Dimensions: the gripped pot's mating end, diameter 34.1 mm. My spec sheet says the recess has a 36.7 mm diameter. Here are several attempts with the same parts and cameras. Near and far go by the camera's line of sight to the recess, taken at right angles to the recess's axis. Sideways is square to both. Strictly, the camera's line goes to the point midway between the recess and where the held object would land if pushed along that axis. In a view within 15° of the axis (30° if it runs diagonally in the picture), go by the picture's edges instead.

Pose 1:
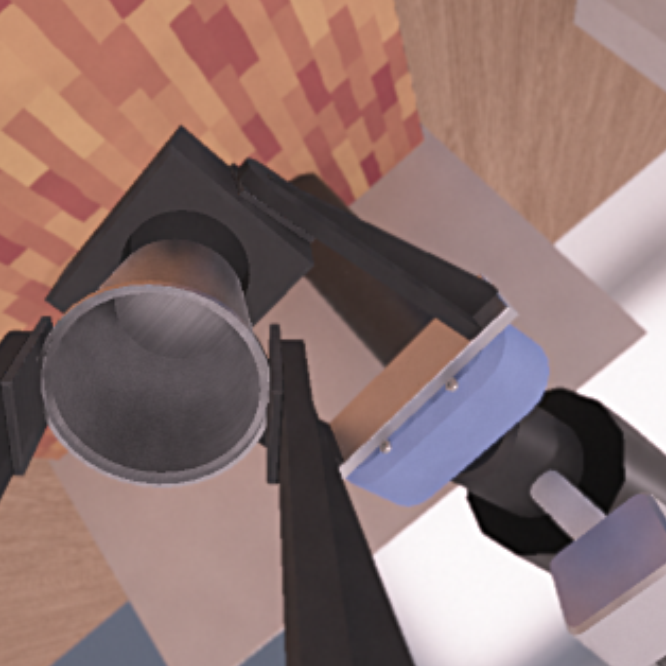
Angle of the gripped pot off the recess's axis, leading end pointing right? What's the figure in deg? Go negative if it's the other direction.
0

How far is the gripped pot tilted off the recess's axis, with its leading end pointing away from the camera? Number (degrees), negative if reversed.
0

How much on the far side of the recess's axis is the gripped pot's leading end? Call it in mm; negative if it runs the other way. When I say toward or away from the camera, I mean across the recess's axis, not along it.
0.0
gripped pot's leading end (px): (177, 302)
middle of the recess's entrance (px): (184, 273)
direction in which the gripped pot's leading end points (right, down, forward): [0.01, -0.44, 0.90]

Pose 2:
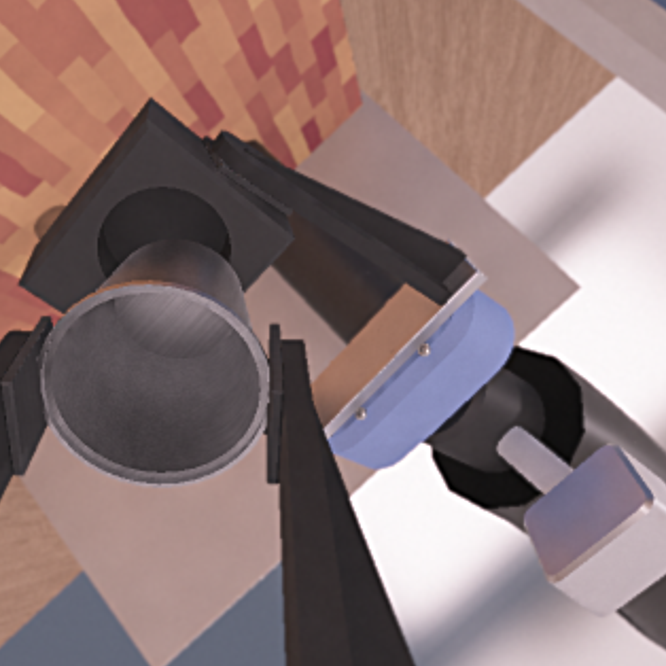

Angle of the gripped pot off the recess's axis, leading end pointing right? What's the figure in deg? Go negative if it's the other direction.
6

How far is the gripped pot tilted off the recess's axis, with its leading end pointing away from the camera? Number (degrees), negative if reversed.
2

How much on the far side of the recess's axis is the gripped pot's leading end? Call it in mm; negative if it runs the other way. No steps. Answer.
6.0
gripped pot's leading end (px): (177, 302)
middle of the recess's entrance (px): (164, 251)
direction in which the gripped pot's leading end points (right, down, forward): [0.01, -0.44, 0.90]

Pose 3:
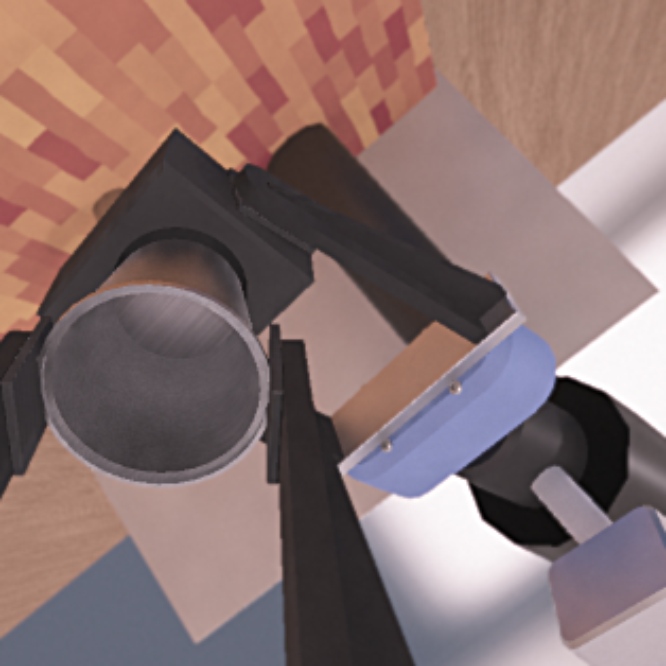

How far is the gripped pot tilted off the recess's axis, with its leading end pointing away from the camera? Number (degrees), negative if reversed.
6

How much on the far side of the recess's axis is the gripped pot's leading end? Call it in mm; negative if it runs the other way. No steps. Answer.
-2.3
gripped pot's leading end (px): (177, 302)
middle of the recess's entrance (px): (179, 289)
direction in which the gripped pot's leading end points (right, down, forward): [0.01, -0.44, 0.90]

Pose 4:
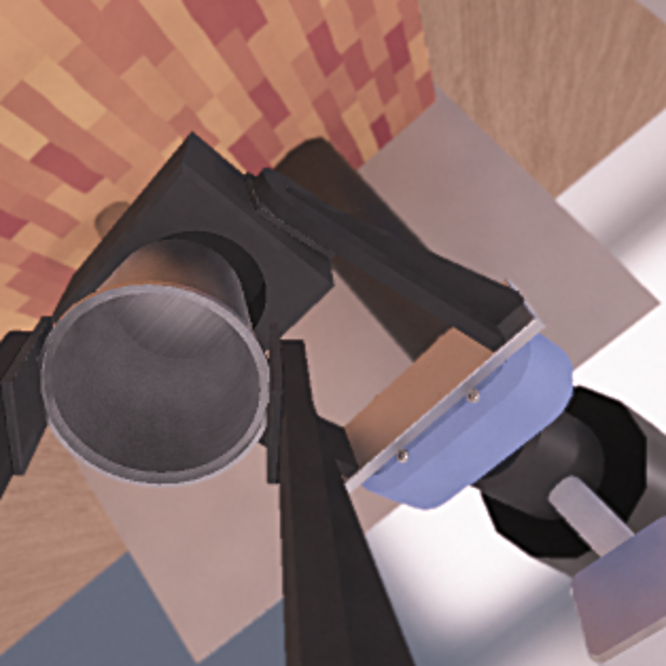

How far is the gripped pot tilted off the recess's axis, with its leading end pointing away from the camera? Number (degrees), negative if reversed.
4

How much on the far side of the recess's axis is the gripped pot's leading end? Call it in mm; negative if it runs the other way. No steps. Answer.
-0.4
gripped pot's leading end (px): (177, 302)
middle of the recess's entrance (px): (197, 294)
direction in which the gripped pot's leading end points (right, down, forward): [0.01, -0.44, 0.90]

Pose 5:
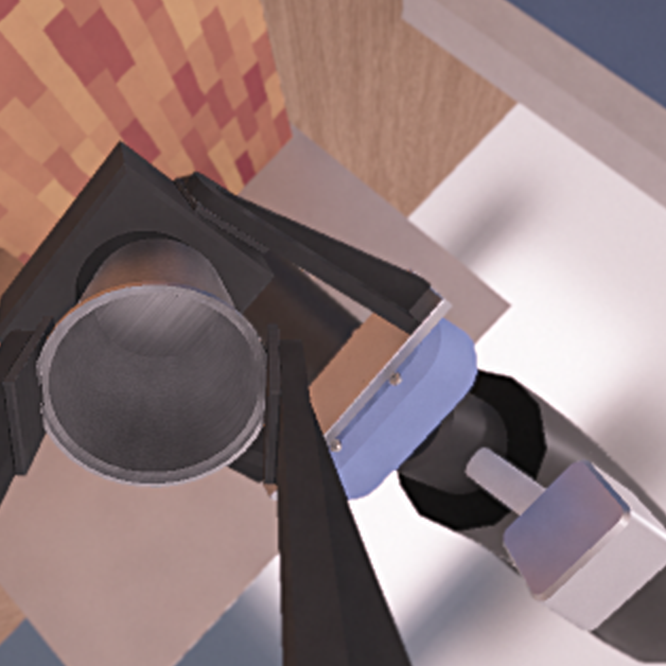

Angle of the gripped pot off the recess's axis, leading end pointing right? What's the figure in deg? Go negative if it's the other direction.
6

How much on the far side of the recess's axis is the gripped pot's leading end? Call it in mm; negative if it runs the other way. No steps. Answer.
-2.3
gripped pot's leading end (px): (157, 301)
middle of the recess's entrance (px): (144, 295)
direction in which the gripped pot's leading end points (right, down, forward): [-0.10, -0.44, 0.89]

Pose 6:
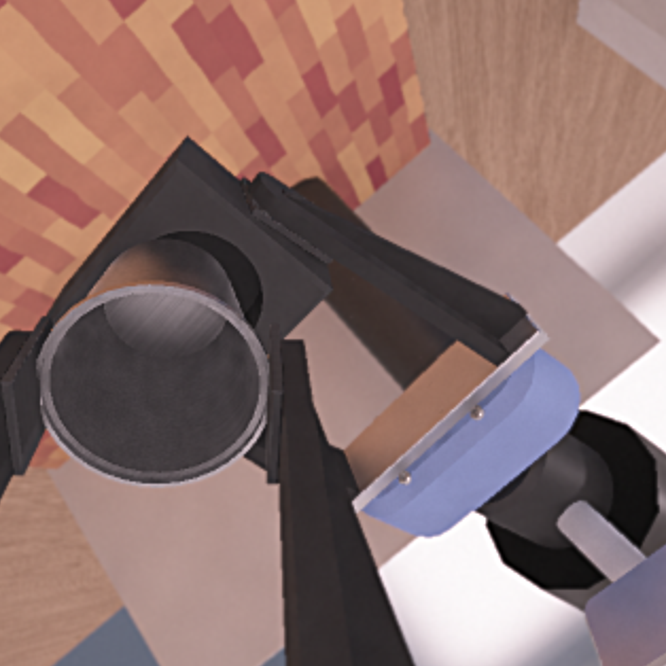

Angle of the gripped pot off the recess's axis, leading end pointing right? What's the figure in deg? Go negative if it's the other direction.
-3

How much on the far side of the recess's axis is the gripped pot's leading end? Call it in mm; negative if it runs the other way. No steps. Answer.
2.0
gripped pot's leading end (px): (167, 301)
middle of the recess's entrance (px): (192, 298)
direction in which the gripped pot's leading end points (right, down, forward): [-0.05, -0.44, 0.90]

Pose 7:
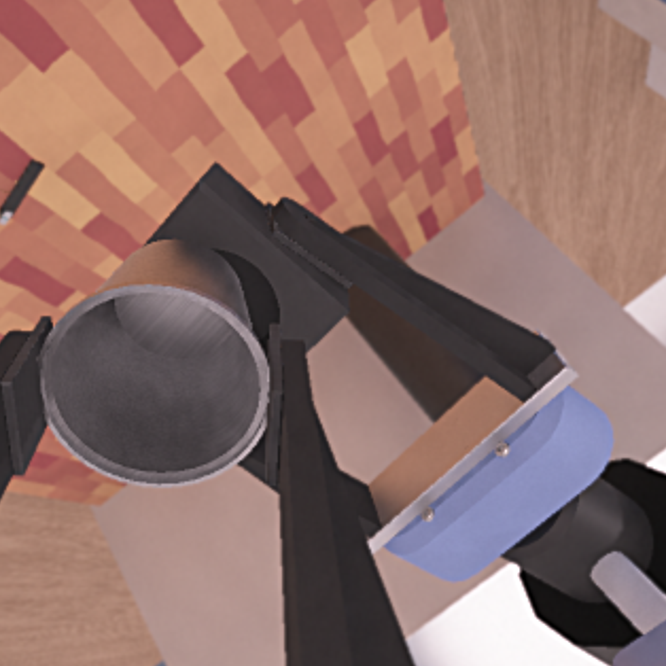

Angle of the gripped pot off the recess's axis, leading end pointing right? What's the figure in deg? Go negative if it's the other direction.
-6

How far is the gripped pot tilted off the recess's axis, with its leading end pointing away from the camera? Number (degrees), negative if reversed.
-2

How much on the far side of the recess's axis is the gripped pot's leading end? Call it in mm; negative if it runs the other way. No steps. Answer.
-1.4
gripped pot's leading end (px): (177, 302)
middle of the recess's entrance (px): (211, 315)
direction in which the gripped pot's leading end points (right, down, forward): [0.01, -0.44, 0.90]

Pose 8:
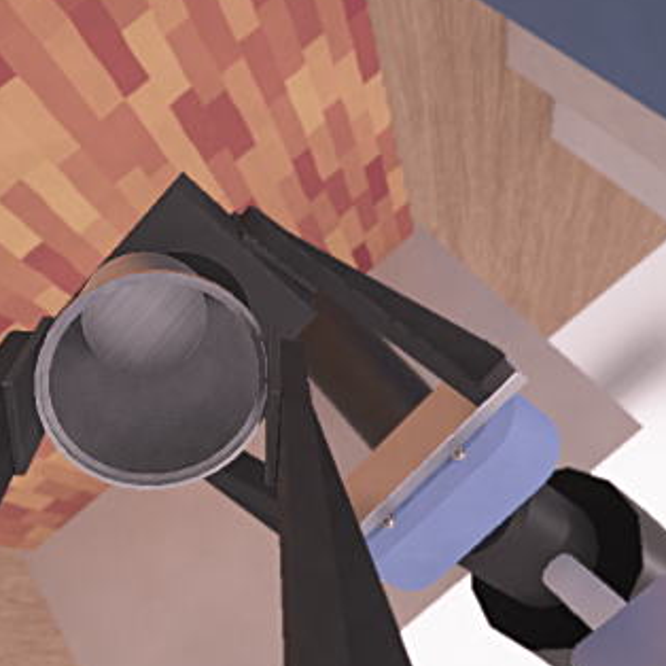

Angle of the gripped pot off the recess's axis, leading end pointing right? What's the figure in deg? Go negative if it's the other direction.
-11
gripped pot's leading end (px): (145, 316)
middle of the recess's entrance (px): (181, 319)
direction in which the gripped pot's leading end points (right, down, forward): [-0.19, -0.33, 0.93]
